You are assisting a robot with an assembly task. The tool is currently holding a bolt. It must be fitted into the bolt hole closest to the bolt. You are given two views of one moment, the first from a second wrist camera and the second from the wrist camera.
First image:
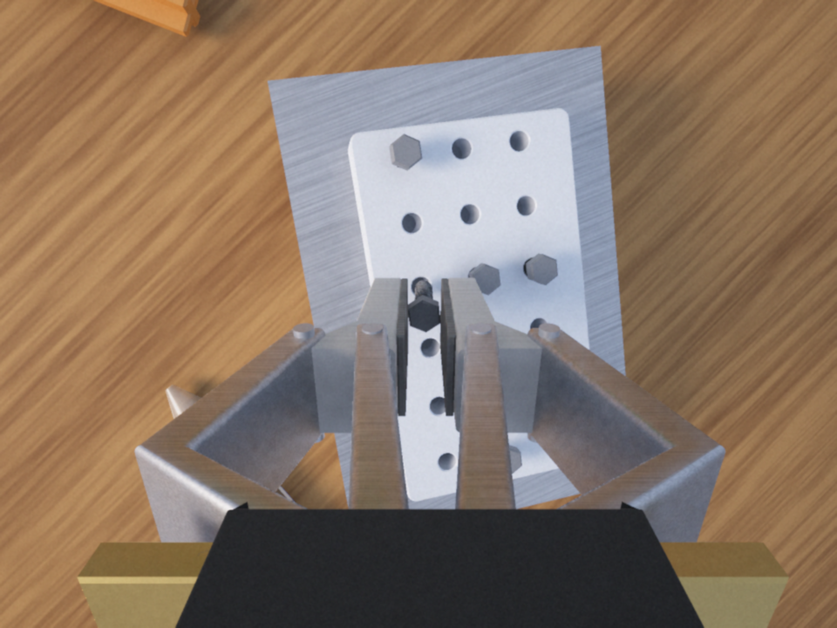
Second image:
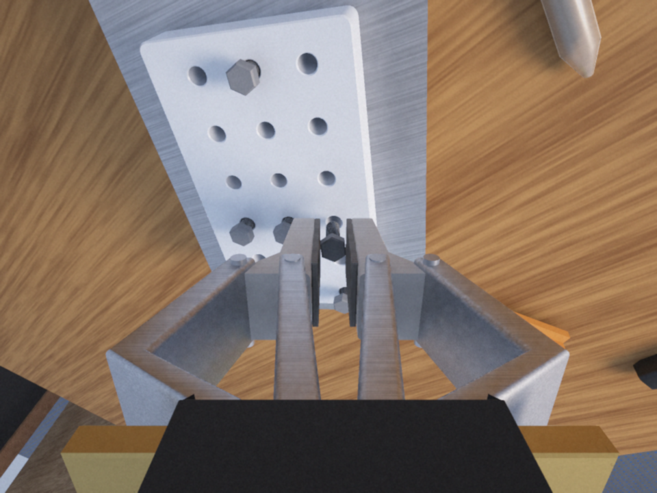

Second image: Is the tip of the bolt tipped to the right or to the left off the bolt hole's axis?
left

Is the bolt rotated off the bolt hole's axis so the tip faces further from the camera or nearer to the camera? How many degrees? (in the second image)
17 degrees further

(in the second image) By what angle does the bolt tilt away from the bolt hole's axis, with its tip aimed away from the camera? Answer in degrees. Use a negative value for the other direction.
17
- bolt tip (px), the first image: (423,288)
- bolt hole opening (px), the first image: (421,286)
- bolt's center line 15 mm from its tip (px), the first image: (424,305)
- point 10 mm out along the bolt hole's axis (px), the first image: (426,289)
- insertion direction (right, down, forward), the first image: [-0.17, -0.15, 0.97]
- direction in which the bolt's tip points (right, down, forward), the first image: [0.00, -0.42, 0.91]
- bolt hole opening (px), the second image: (334,222)
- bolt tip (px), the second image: (332,227)
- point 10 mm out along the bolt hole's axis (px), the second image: (330,236)
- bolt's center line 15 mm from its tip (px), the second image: (333,241)
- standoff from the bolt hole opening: 3.5 mm
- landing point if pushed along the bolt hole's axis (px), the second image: (333,222)
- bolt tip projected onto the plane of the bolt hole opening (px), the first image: (421,287)

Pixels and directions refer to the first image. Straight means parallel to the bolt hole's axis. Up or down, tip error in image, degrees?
Up 16°
